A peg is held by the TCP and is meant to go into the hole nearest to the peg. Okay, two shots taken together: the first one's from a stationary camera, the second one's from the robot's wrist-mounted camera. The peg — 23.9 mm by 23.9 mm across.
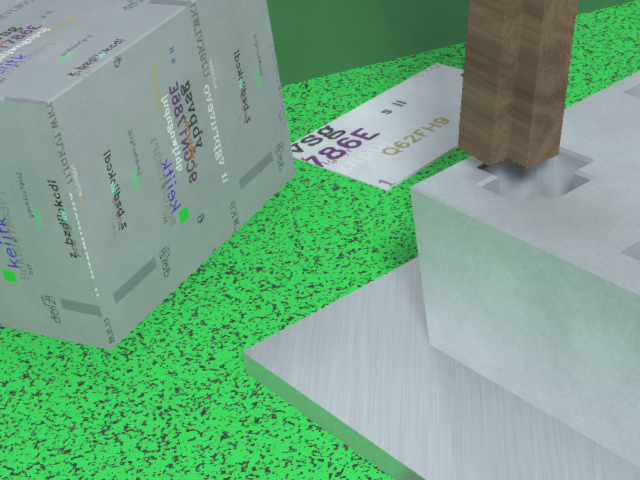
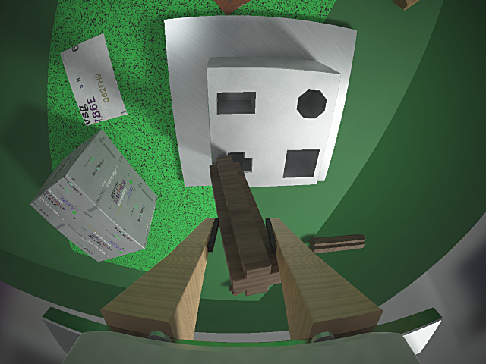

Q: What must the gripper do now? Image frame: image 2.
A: Swing the peg's back end 7 deg left and 6 deg to the far side, pivoting on its tip. Shift the peg 9.5 mm right and 0.6 mm to the far side. Then guide it straight in.
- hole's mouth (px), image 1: [535, 172]
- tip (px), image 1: [507, 144]
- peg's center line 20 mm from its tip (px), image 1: [515, 72]
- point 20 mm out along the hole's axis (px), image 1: [530, 99]
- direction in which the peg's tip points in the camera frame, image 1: [-0.02, 0.85, 0.53]
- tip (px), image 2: [224, 169]
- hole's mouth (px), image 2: [235, 166]
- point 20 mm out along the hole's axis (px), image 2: [237, 181]
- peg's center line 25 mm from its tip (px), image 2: [229, 186]
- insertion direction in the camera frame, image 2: [-0.09, -0.64, 0.77]
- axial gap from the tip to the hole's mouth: 4.7 mm
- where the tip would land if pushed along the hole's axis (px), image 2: [224, 166]
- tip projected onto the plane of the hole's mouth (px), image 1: [509, 160]
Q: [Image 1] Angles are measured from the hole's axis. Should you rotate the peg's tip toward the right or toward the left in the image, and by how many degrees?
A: Toward the right, 9°
